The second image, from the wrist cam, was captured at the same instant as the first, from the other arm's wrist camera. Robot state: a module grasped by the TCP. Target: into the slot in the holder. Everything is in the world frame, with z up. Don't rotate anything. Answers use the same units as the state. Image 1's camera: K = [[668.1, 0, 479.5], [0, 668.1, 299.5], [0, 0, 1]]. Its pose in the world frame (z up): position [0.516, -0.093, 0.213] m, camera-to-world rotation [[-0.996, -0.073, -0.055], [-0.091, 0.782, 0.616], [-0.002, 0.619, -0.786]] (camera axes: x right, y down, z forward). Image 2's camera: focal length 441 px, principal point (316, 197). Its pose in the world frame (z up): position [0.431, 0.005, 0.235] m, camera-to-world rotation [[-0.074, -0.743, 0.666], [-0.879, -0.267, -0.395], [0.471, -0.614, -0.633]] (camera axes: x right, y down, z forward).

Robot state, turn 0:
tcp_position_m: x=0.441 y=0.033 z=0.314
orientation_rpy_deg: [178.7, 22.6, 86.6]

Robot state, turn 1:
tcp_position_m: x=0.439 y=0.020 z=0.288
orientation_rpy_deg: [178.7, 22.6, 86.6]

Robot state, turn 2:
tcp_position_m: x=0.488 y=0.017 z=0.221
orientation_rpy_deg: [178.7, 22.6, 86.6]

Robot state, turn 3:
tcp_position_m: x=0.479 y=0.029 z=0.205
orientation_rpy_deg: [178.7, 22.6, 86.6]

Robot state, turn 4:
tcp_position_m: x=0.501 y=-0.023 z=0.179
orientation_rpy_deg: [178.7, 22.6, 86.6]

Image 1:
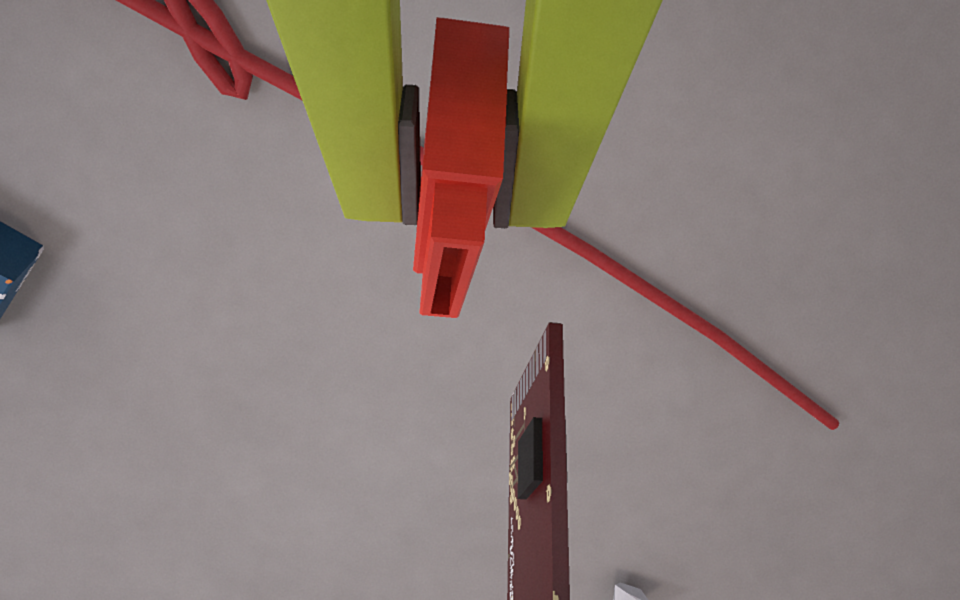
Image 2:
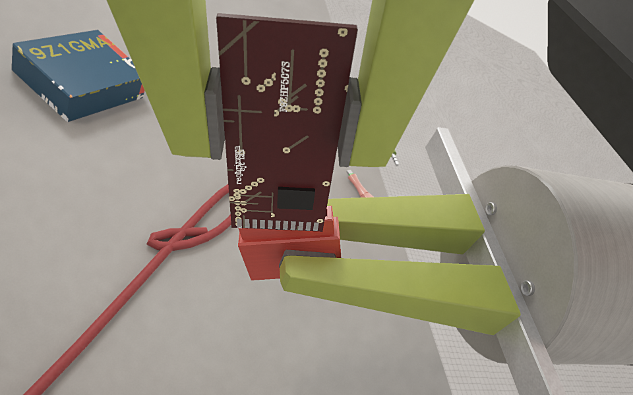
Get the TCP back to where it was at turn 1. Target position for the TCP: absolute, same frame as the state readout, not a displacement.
x=0.439 y=0.020 z=0.288
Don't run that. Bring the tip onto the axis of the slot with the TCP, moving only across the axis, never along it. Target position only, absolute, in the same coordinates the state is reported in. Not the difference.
x=0.513 y=-0.024 z=0.180
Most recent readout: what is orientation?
[178.7, 22.6, 86.6]
